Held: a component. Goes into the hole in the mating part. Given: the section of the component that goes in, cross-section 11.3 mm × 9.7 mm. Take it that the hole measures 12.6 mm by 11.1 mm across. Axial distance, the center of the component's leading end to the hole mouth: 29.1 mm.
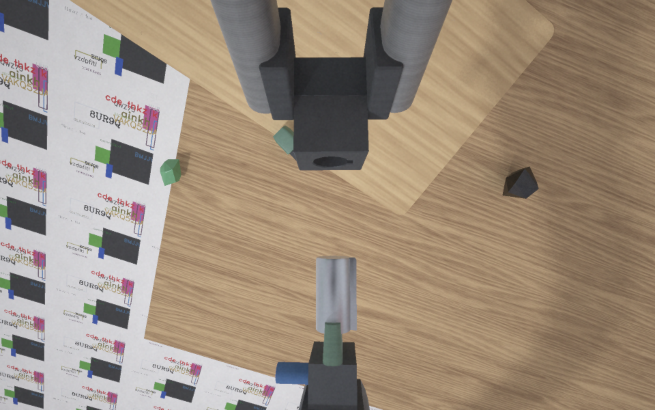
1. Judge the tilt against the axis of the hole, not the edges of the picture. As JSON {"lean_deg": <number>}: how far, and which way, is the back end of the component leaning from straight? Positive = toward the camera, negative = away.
{"lean_deg": -4.9}
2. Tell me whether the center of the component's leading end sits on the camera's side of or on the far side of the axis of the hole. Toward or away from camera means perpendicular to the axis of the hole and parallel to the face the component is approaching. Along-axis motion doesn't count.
camera's side
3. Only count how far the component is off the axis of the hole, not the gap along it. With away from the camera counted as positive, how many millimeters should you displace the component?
4.9 mm
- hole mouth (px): x=330, y=162
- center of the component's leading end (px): x=333, y=257
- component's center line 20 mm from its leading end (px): x=333, y=330
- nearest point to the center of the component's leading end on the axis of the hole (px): x=331, y=257
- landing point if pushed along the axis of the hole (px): x=331, y=157
